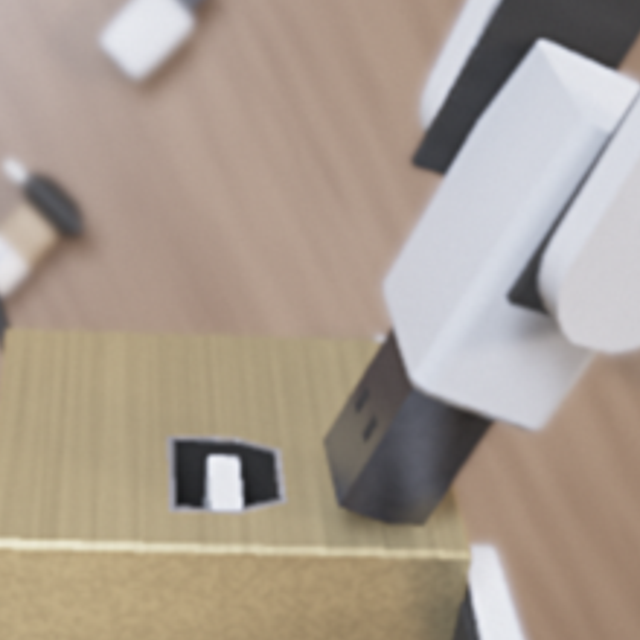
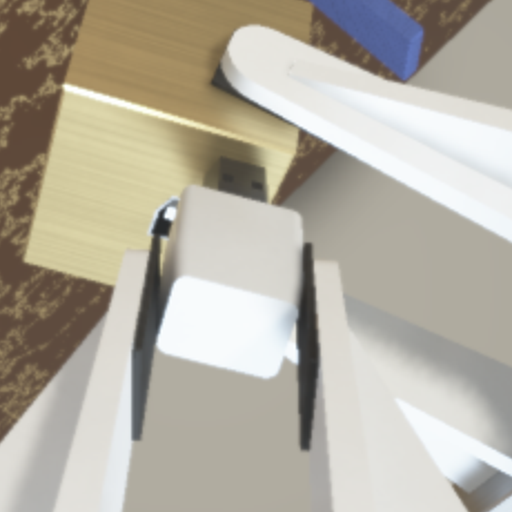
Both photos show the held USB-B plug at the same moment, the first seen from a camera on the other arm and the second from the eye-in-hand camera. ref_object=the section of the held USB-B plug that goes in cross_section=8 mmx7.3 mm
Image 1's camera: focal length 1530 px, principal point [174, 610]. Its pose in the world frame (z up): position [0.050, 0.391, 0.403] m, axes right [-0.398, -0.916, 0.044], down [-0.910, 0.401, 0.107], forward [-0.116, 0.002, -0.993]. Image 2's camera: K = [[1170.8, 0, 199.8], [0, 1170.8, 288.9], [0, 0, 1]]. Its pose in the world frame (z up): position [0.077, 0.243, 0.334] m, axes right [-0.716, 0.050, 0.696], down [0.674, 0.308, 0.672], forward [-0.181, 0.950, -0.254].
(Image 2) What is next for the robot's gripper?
Tilt the held USB-B plug's rear end 21° to the far side, pivoting on its tip. Roll it 2° clockwise, as seen from its rear end. Shift the held USB-B plug 4.9 mm left and 9.8 mm to the far side. Then guide it straight in.
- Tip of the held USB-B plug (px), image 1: [372, 490]
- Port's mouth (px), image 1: [225, 474]
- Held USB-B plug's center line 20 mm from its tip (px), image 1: [520, 262]
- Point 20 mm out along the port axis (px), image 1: [247, 232]
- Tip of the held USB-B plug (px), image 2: [235, 187]
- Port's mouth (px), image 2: [189, 223]
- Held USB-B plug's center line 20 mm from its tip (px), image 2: [230, 270]
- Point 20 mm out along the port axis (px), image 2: [166, 349]
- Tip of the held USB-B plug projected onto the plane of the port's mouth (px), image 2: [236, 178]
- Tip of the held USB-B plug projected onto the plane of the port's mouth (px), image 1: [369, 505]
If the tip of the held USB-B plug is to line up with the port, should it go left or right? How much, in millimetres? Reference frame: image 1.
10.8 mm left
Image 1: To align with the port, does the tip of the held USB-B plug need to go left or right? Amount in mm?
10.8 mm left
